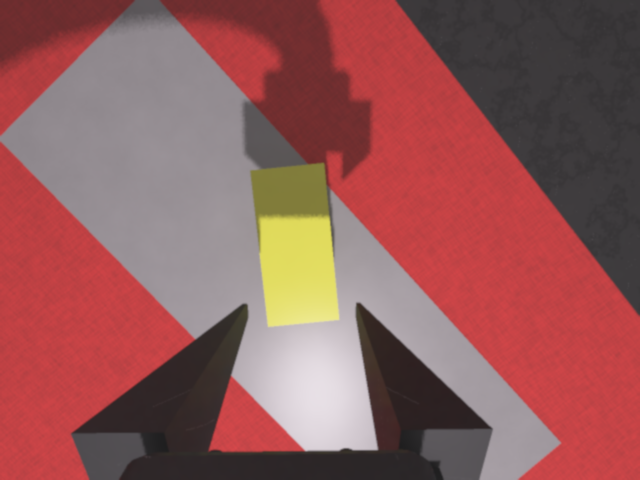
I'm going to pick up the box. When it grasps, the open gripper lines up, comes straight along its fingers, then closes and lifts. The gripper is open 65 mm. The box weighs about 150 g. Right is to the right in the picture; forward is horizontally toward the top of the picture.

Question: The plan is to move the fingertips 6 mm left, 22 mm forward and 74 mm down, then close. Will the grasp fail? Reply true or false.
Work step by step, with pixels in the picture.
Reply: Open fingertips: (261, 257) and (336, 256)
Their height above the table: 59 mm
Way in: clear.
The fingers overlap it by 31 mm from their tips.
Width at the pads: 56 mm
Once gripped, the pads press on it about 5° from head-on.
Weight: about 150 g
Center of mass: (299, 242)
The pads can hold that.
Answer: false
